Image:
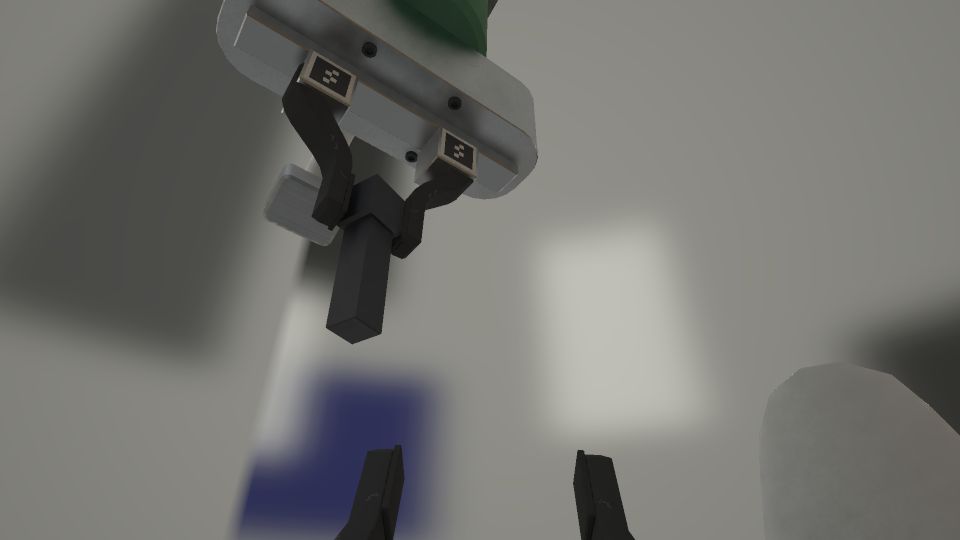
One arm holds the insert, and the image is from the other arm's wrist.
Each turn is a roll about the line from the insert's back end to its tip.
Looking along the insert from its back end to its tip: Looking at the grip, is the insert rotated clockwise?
no
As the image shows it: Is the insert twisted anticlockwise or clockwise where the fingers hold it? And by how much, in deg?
23° clockwise
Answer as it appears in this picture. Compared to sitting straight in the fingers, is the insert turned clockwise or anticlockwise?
clockwise
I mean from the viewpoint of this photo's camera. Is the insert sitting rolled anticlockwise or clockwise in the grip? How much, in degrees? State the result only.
23° clockwise
